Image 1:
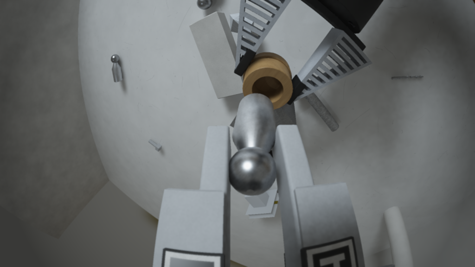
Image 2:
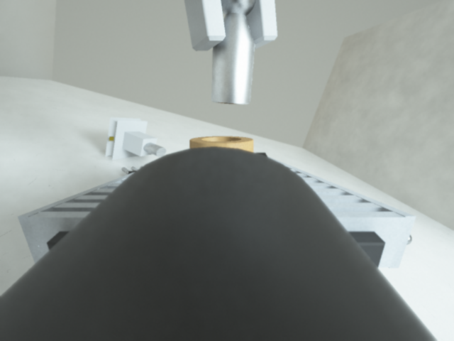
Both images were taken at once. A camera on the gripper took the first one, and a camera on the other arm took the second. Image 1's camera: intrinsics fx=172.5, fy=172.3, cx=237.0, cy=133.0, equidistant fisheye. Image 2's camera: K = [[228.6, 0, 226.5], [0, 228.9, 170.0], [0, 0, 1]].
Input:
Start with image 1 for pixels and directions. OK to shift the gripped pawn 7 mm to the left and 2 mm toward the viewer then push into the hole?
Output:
Not yet. That move goes the wrong way. Tilt the gripped pawn's tail end 8° away from the viewer, pivoting on its leading end. Shift the gripped pawn 7 mm to the right and 2 mm toward the viewer. Then slide it straight in.
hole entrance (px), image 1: (267, 90)
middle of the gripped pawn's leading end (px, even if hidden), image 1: (256, 108)
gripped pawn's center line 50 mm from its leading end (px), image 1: (251, 178)
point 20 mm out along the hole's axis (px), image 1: (267, 108)
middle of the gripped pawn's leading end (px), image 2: (230, 102)
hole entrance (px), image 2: (221, 139)
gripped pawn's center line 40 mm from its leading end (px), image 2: (235, 12)
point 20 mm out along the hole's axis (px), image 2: (221, 99)
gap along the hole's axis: 19 mm
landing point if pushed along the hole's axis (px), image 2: (230, 138)
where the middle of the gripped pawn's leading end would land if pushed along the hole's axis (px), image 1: (257, 92)
